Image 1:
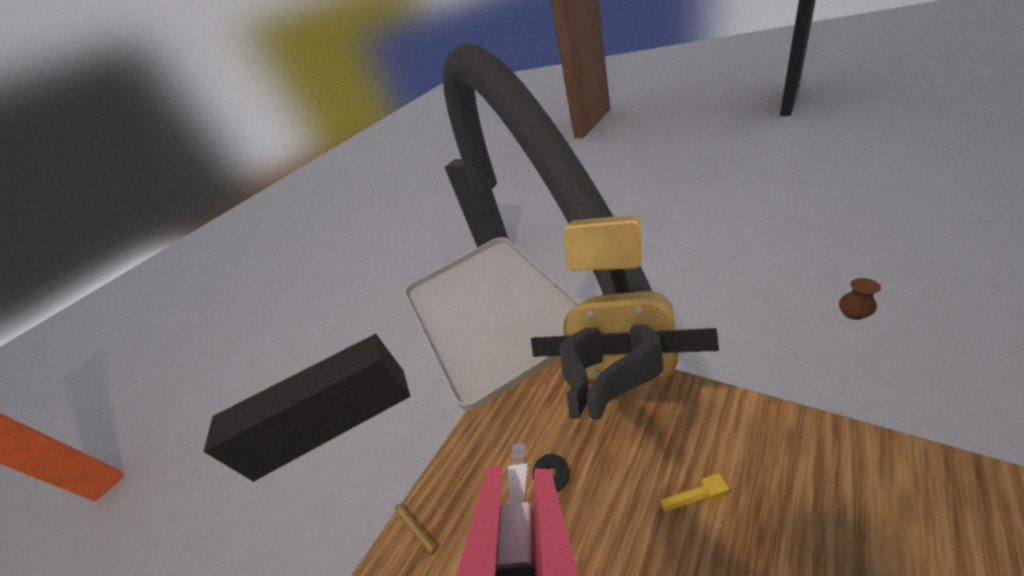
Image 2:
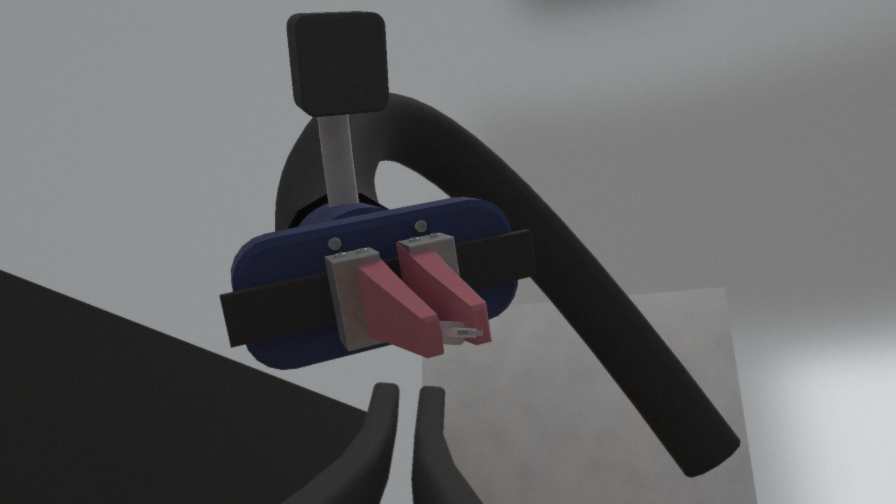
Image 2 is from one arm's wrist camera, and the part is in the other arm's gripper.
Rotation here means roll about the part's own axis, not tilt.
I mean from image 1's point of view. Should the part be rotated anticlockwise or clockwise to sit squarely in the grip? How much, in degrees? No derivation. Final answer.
Clockwise, 16 deg
